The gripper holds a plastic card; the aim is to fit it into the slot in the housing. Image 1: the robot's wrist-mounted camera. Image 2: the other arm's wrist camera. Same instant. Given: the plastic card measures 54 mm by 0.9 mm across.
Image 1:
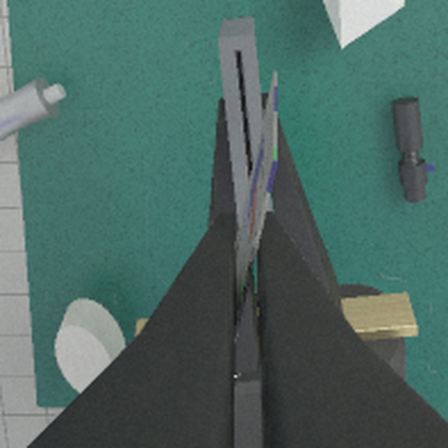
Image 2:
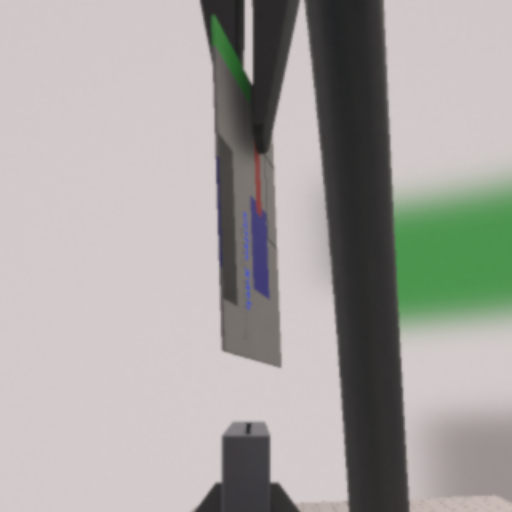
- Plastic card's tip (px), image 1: (255, 159)

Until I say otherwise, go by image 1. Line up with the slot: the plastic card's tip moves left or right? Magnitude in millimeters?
Left, 3 mm
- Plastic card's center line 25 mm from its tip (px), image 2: (253, 276)
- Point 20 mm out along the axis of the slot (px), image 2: (248, 359)

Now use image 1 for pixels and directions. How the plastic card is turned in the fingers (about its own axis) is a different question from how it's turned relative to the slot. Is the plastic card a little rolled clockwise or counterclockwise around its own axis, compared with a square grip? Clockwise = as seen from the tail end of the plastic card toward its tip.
Clockwise
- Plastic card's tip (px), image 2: (256, 360)
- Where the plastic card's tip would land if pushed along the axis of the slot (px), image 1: (254, 139)
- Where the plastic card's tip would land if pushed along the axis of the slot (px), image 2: (256, 427)

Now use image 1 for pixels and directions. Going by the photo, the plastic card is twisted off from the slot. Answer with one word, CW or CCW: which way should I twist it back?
CCW

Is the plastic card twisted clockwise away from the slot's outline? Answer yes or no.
Yes

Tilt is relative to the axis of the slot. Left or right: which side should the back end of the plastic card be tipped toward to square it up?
Right

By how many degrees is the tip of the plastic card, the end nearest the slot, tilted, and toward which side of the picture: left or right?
2° to the right
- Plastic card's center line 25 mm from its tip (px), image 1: (253, 187)
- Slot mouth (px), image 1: (246, 135)
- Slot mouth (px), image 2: (247, 427)
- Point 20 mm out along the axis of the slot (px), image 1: (246, 156)
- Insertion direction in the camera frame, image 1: [0.00, -0.25, 0.97]
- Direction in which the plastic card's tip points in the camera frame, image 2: [0.03, 1.00, -0.06]
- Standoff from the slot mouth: 19 mm

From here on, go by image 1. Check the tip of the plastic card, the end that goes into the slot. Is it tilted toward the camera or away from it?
Away from it

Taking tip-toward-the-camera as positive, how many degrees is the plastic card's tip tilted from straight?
-2 degrees
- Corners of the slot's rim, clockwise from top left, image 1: (235, 54), (240, 54), (257, 213), (252, 213)

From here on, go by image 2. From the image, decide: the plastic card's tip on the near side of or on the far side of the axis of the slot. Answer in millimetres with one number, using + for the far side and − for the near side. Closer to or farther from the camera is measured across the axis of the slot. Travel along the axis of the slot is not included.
-1

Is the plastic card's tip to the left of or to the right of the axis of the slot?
Right

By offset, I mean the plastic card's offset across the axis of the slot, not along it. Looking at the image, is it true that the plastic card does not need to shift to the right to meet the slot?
Yes
